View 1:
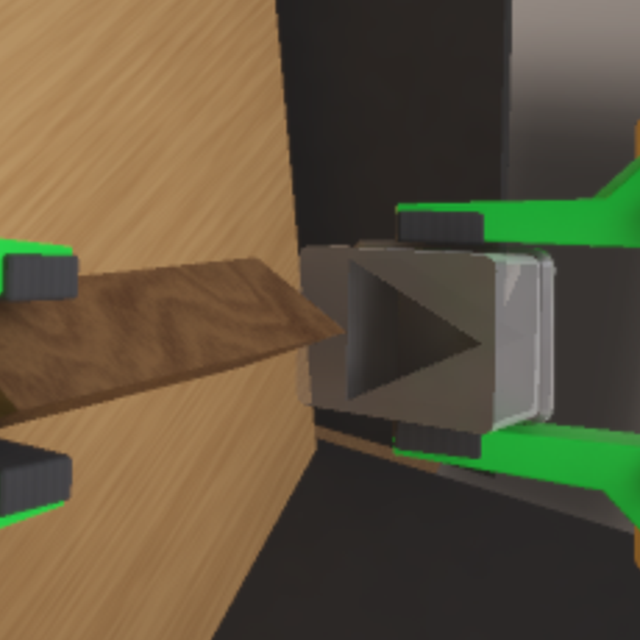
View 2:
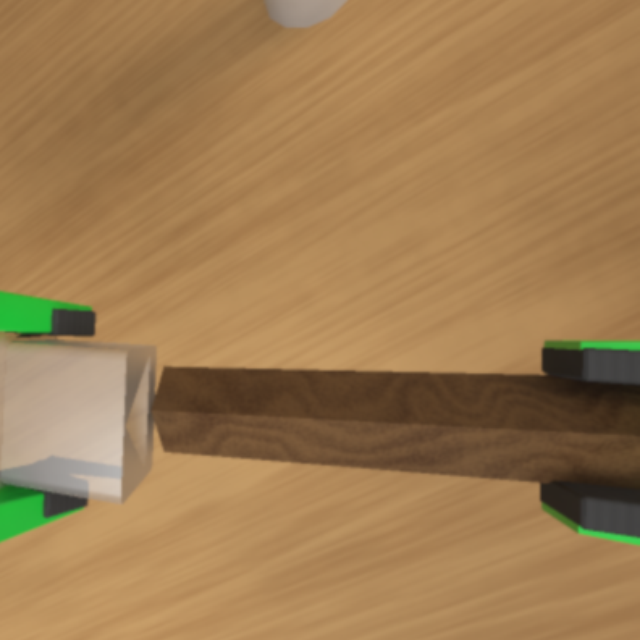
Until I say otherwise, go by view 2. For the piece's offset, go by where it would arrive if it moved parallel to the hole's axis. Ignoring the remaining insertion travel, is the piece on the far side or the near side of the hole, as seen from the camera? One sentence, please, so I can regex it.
It is on the far side.

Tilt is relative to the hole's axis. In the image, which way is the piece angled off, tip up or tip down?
Tip down

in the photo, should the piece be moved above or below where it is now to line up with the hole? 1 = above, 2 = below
2

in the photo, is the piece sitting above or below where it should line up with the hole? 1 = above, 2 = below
1
